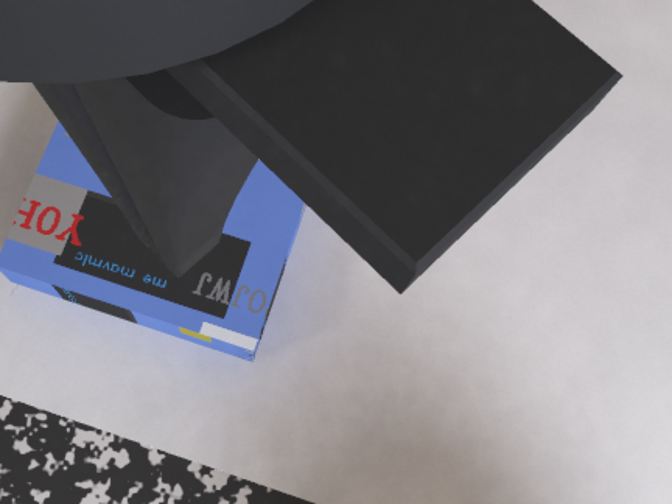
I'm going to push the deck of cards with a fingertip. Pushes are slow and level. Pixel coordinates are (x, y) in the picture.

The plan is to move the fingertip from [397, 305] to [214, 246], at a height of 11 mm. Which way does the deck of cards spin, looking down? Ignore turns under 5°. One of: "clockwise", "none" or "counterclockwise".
none
